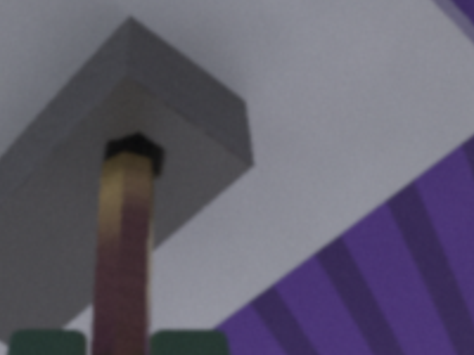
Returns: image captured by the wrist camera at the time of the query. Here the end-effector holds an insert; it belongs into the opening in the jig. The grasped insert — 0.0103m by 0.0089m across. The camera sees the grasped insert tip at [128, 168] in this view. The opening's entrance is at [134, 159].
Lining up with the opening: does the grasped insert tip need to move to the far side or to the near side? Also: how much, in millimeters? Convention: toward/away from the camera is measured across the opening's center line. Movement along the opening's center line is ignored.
1.2 mm to the near side
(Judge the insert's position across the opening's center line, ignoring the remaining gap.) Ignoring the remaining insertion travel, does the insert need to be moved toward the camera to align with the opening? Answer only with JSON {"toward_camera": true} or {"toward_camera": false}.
{"toward_camera": true}
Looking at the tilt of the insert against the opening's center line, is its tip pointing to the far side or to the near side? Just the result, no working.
Near side
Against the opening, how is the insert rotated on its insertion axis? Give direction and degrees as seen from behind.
Anticlockwise 17.6°
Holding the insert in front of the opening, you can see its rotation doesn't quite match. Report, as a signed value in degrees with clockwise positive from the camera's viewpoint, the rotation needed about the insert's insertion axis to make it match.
+17.6 degrees
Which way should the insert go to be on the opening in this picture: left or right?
right
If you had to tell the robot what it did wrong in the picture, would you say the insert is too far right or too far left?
I'd say it's too far left.
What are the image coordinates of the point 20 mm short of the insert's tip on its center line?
[124, 256]
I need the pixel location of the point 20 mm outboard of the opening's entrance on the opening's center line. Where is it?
[130, 230]
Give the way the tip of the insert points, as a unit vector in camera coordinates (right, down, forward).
[0.04, -0.88, 0.47]
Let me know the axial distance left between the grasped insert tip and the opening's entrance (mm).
1.1
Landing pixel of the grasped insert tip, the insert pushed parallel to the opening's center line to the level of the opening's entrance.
[128, 164]
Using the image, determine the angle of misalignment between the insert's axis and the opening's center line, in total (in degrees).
12.4
